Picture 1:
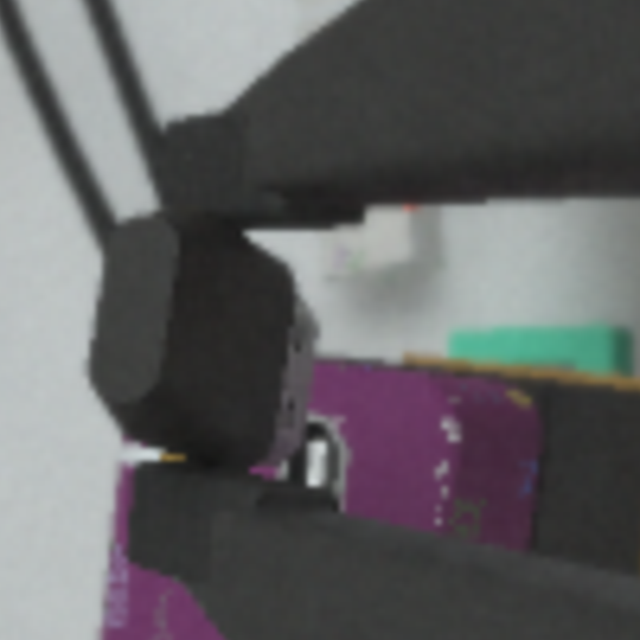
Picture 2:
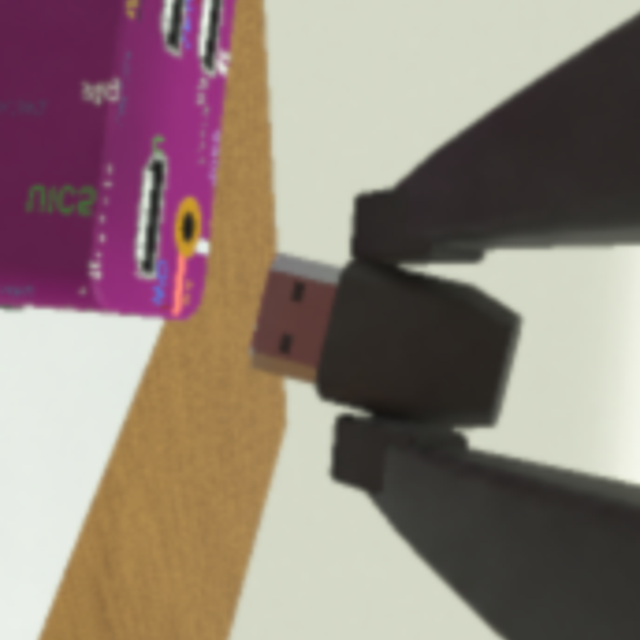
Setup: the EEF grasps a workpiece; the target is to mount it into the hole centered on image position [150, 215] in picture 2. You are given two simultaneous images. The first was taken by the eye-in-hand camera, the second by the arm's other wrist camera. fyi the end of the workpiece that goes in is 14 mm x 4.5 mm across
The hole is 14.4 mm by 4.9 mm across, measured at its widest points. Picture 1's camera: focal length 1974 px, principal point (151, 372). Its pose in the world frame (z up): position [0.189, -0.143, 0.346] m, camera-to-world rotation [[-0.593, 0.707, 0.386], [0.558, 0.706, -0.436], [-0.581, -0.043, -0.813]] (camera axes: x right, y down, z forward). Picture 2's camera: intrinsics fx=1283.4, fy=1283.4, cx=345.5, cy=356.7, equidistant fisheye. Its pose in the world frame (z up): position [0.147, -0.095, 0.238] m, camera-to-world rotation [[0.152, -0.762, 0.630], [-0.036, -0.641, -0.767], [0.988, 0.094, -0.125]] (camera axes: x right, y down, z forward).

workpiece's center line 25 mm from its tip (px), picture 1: (160, 321)
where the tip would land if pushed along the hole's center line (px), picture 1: (362, 386)

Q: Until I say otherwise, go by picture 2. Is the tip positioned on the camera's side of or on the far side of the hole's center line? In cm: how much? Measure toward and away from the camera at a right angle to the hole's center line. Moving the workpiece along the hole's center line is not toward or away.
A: camera's side, 0.46 cm

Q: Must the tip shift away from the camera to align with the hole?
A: yes

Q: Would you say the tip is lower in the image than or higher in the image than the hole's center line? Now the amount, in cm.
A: lower, 1.06 cm

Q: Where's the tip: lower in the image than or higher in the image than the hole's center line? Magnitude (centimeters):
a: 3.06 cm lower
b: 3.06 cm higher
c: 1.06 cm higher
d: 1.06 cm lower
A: d

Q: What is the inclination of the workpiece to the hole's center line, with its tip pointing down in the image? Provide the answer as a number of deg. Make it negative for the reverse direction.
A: -9

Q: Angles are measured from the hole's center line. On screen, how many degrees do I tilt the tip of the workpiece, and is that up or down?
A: 9°, down

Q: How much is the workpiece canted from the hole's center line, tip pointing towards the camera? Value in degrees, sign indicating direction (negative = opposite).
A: 0
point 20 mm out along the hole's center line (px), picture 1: (220, 510)
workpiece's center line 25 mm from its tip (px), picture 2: (468, 361)
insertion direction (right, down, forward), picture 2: [-0.95, -0.09, 0.30]
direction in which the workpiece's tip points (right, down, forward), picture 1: [0.41, 0.17, 0.89]
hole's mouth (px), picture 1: (309, 502)
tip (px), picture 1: (286, 382)
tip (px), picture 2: (265, 310)
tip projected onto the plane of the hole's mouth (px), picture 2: (127, 299)

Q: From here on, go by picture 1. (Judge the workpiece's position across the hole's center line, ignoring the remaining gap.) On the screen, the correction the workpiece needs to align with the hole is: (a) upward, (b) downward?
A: (b) downward

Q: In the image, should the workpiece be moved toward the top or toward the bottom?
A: Bottom
